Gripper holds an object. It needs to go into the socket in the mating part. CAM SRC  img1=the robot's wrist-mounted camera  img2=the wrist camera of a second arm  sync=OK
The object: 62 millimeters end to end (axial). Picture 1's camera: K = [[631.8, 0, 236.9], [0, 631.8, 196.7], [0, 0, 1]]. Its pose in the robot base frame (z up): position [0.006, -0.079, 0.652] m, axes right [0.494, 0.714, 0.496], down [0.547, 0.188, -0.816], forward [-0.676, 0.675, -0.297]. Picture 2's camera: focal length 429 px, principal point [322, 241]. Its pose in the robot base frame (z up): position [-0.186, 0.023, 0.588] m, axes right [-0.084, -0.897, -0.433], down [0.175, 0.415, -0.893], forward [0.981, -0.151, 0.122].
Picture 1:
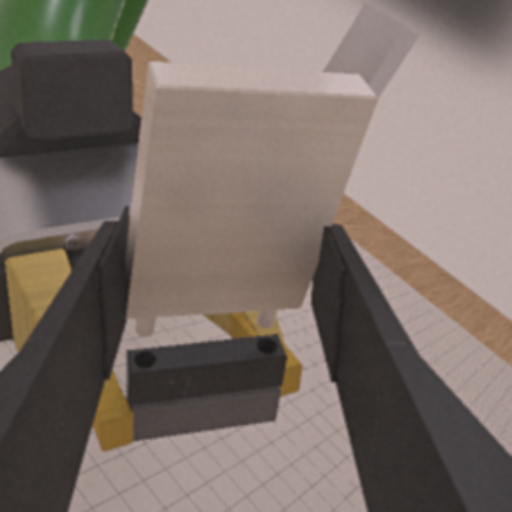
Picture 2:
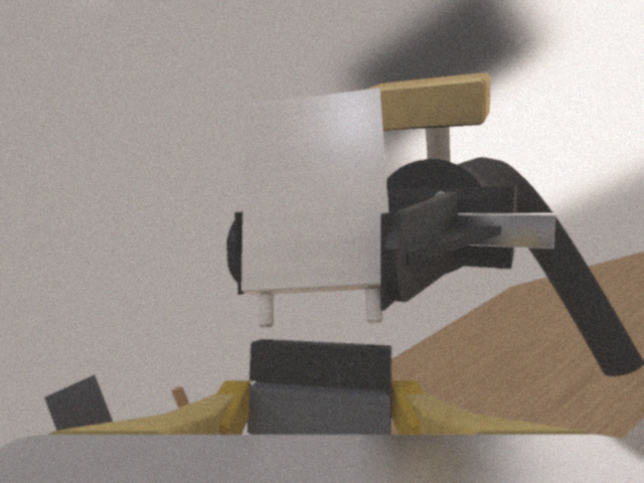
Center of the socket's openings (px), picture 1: [207, 352]
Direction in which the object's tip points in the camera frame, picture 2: [0.03, 0.97, -0.24]
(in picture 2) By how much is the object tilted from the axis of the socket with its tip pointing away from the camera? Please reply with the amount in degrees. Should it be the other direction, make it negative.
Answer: -7
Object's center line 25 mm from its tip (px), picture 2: [316, 229]
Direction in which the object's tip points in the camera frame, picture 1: [-0.19, 0.78, 0.60]
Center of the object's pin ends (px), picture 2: [319, 325]
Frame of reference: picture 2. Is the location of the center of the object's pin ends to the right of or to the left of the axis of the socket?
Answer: Left
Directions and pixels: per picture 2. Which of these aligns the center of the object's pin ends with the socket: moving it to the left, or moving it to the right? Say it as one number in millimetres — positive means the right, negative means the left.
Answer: 1
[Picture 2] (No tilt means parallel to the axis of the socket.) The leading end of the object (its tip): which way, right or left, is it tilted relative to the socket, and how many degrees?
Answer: Right, 3°
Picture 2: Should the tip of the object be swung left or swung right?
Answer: It should be swung left.
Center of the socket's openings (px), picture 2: [321, 343]
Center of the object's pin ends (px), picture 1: [206, 327]
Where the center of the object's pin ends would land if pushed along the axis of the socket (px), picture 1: [205, 342]
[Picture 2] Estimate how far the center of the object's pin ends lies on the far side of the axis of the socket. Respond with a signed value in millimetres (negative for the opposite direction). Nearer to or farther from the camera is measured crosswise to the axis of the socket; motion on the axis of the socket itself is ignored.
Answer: -3
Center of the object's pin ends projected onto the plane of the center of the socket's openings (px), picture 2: [318, 344]
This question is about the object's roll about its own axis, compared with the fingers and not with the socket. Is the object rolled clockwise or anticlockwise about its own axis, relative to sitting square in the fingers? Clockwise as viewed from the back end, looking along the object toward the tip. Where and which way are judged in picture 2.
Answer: Anticlockwise
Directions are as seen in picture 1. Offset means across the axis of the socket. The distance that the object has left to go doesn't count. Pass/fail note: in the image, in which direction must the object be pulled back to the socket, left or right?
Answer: Right
